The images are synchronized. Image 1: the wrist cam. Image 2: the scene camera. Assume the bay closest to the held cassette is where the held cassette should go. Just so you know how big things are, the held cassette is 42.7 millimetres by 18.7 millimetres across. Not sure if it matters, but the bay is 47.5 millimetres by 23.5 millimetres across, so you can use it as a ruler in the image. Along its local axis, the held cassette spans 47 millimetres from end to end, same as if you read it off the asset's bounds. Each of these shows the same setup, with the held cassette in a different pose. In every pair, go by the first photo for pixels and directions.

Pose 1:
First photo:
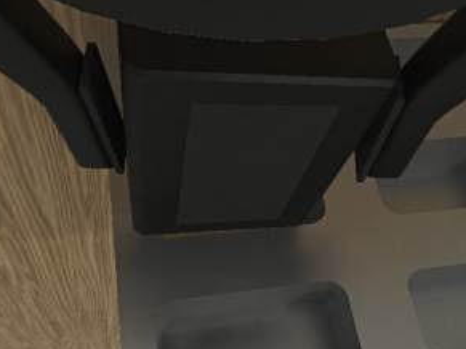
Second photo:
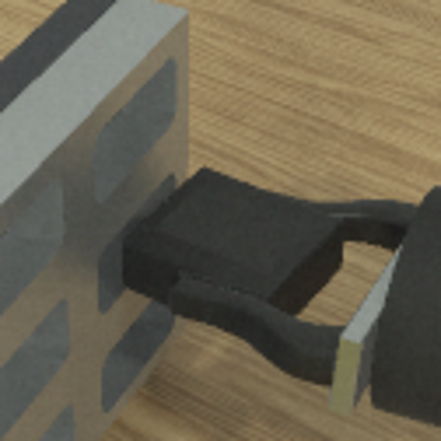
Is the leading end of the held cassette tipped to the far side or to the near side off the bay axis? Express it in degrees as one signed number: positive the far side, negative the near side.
-2
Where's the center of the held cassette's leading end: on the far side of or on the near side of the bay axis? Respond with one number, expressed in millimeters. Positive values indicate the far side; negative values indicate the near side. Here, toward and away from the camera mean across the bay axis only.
-5.9
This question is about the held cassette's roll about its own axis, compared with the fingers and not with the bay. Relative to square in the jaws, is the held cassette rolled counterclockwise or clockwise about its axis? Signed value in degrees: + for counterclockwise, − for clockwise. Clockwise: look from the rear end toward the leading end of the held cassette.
11

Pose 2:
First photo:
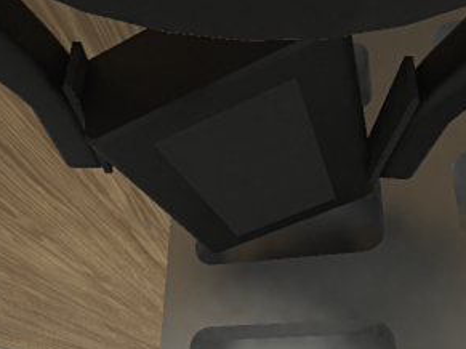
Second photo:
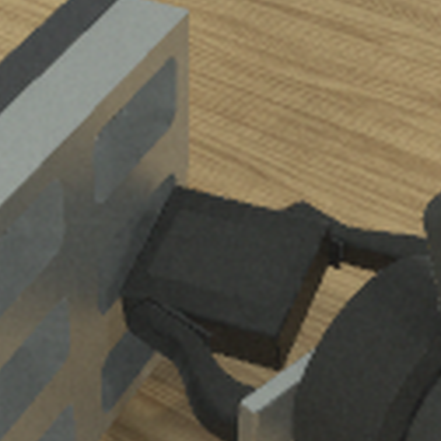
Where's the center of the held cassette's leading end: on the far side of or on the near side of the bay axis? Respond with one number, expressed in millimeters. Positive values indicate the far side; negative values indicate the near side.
3.4
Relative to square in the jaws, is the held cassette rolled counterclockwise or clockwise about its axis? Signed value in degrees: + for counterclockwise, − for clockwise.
15

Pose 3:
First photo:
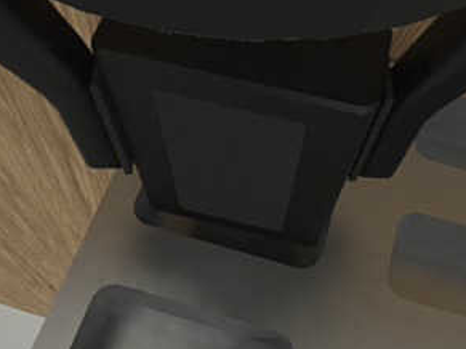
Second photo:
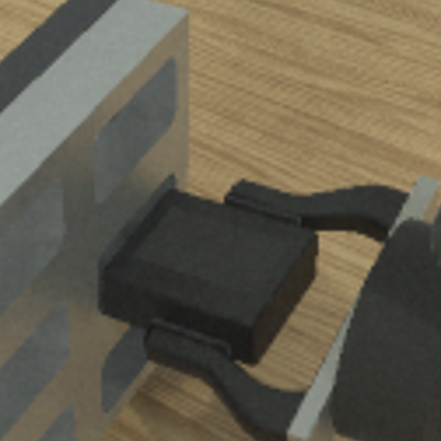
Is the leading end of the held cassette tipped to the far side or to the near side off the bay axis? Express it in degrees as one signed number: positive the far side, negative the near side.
0
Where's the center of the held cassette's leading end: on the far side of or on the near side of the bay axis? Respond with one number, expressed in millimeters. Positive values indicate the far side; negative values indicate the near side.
2.0
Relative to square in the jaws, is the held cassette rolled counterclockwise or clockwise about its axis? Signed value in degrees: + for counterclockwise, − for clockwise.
-13

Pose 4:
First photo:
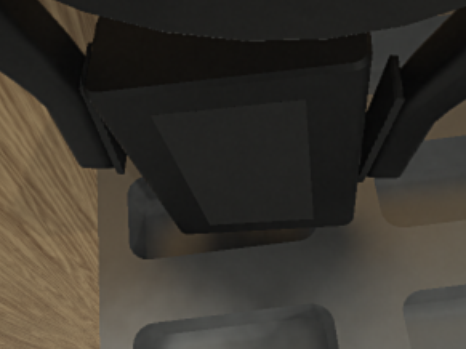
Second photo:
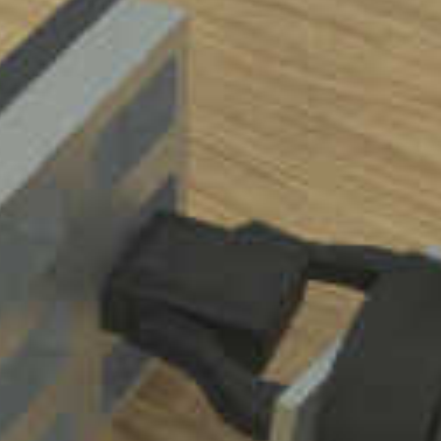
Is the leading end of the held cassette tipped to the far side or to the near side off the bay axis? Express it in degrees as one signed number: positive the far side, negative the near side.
-5
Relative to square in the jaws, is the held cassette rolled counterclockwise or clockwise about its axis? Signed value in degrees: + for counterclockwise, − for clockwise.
0
